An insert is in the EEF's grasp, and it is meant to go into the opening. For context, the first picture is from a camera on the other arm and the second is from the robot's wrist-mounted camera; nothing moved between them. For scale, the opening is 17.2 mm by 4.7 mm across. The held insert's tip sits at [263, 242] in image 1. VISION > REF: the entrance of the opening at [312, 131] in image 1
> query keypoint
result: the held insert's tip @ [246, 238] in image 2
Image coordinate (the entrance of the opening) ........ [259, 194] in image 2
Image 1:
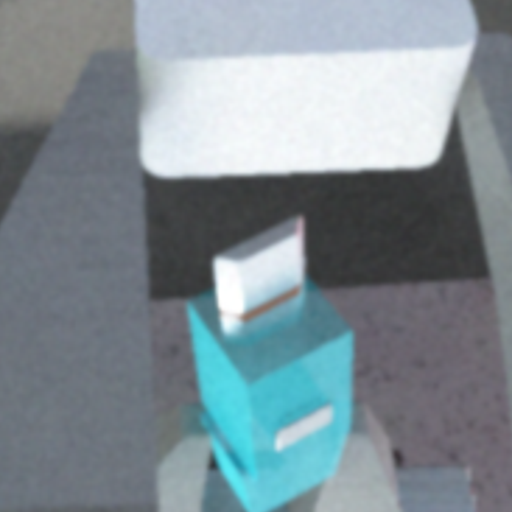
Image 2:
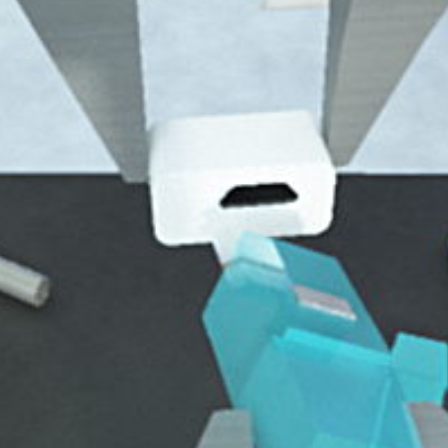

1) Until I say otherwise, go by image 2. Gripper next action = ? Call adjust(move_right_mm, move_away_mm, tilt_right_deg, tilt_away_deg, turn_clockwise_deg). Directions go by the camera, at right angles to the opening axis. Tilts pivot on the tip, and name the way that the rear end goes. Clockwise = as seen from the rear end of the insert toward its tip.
adjust(4.9, 5.1, -7, 5, -26)
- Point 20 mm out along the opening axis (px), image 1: [299, 212]
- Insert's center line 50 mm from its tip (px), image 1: [274, 413]
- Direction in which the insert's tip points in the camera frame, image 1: [-0.15, -0.71, -0.69]
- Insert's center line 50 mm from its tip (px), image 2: [312, 384]
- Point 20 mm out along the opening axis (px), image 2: [272, 247]
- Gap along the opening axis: 22 mm
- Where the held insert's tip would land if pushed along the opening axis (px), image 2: [233, 180]
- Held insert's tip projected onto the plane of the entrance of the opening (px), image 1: [273, 155]

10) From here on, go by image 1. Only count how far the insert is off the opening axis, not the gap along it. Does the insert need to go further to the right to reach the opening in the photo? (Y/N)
Y

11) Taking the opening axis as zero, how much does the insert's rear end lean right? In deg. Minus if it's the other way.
+7
